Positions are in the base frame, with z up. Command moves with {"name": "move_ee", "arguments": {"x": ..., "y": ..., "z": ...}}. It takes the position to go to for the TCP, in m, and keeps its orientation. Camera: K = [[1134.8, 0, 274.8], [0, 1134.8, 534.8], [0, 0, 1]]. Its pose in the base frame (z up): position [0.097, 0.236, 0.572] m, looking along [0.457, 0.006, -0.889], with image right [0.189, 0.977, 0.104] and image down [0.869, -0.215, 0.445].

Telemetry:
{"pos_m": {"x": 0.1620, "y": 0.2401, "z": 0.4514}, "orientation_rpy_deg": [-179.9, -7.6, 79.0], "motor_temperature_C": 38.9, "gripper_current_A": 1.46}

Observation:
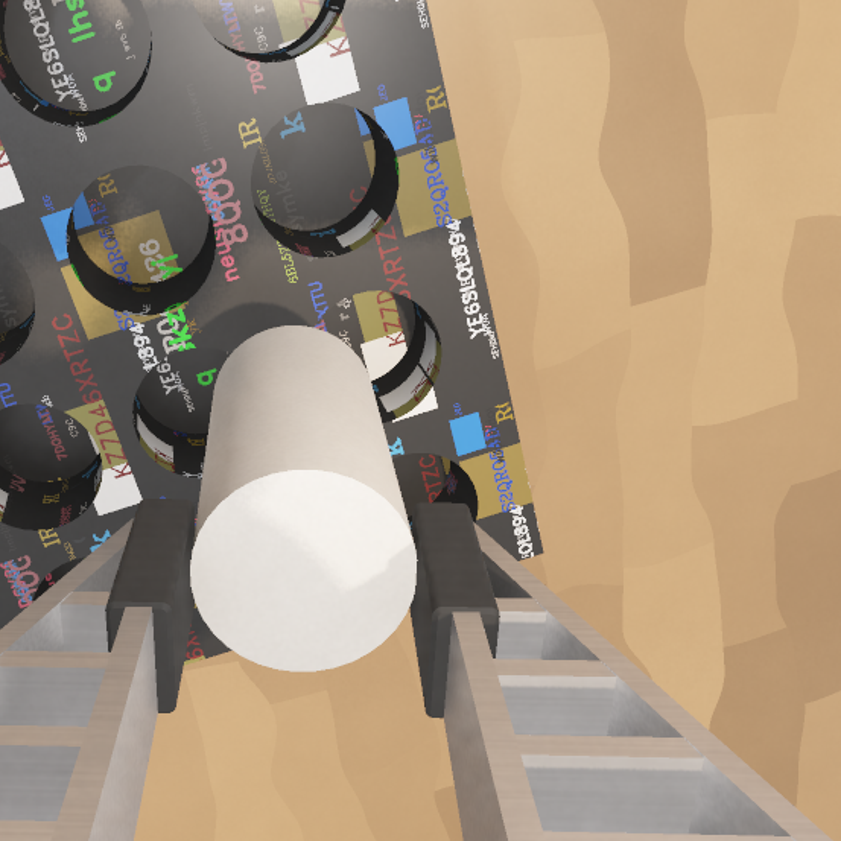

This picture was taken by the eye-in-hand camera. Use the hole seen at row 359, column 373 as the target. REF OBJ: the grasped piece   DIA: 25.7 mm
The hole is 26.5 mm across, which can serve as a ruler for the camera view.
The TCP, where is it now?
{"x": 0.1620, "y": 0.2401, "z": 0.4514}
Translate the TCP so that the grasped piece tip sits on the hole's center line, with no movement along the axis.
{"name": "move_ee", "arguments": {"x": 0.1699, "y": 0.2584, "z": 0.4514}}
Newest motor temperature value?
38.9 C
